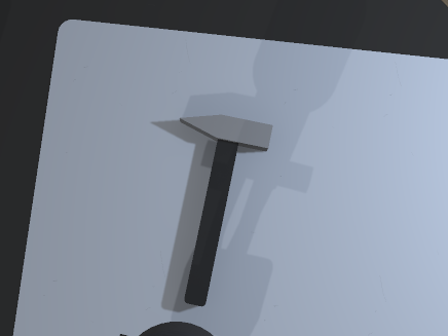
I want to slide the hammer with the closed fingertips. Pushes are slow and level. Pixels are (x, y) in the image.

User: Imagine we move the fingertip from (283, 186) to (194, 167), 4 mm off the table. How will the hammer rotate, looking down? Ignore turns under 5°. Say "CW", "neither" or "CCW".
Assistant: CW
